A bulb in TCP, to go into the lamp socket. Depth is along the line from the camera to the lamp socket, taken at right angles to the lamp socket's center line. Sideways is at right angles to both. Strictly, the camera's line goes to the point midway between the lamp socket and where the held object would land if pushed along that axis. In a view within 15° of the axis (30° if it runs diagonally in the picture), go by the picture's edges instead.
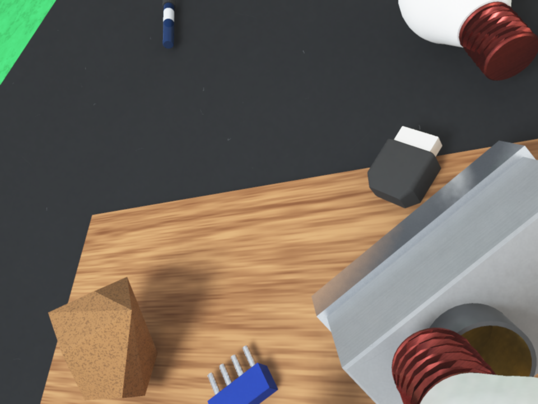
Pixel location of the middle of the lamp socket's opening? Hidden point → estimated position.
[486, 367]

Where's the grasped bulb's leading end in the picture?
[432, 364]

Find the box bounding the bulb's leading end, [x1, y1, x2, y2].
[393, 328, 471, 399]

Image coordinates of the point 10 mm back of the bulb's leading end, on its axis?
[444, 383]

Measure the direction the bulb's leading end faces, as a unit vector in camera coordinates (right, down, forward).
[0.00, -0.21, 0.98]

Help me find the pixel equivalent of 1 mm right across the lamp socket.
3.4

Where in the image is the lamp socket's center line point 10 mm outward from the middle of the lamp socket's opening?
[502, 386]

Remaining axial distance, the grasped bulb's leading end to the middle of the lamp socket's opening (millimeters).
0.2 mm

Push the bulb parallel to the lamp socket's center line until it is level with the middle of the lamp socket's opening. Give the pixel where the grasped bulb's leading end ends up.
[432, 364]

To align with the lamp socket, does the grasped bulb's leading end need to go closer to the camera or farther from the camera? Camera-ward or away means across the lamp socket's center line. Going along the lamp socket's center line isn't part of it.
farther

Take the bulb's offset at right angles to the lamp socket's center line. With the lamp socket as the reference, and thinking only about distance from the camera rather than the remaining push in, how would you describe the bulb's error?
Closer to the camera than the target

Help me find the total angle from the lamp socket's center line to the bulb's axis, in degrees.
0

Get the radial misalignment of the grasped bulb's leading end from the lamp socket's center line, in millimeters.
16.6
